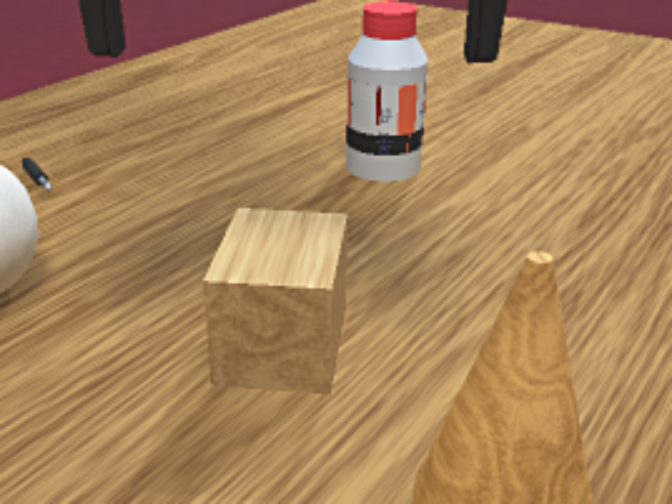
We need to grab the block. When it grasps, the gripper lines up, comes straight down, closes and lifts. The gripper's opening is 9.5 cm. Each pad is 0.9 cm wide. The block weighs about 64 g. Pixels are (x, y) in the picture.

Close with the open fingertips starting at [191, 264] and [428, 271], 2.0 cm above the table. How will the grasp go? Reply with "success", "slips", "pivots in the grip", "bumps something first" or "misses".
success
